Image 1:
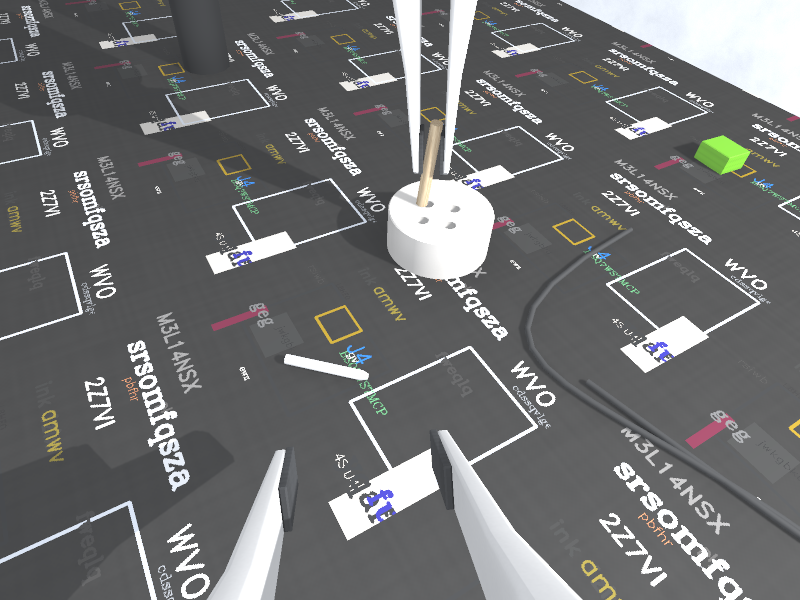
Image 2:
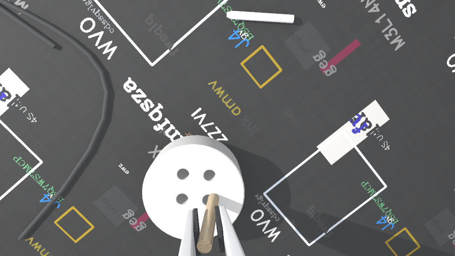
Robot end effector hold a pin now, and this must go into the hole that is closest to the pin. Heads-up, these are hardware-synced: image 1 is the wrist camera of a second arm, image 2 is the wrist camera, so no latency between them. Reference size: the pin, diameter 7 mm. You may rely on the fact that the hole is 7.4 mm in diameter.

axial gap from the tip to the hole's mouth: 0.4 mm
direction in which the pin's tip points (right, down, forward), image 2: [0.04, -0.18, 0.98]
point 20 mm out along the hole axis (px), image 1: (430, 176)
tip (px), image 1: (421, 203)
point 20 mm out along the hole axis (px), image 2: (207, 214)
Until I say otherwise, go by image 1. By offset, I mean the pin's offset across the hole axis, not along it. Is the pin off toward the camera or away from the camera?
toward the camera
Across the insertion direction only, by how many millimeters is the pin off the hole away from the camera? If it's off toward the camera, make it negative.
-1.2 mm
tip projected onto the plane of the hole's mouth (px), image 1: (421, 204)
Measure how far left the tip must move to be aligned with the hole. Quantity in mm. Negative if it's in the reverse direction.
-3.5
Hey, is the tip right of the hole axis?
no
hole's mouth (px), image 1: (427, 203)
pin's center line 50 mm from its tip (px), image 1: (435, 131)
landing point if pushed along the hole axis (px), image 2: (213, 198)
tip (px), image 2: (213, 198)
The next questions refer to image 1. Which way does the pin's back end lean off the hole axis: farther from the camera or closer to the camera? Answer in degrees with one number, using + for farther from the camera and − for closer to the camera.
-1
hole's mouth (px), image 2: (208, 200)
